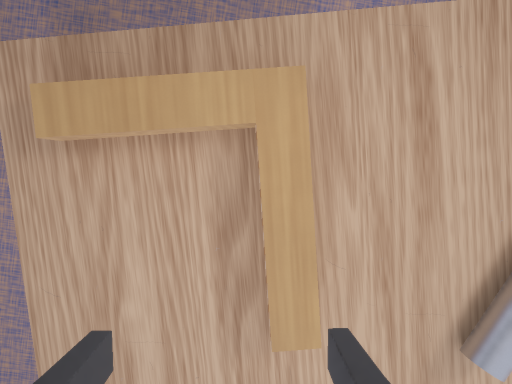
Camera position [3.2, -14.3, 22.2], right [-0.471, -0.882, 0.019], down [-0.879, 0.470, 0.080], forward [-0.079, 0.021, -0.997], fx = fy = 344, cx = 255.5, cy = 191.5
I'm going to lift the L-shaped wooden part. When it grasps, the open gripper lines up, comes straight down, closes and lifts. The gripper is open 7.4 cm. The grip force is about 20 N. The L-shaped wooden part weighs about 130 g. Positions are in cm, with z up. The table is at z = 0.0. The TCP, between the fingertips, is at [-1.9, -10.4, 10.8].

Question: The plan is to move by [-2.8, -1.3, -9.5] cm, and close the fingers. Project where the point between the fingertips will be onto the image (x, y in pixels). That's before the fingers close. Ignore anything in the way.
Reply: [272, 296]

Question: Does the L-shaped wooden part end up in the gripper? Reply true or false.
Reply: true
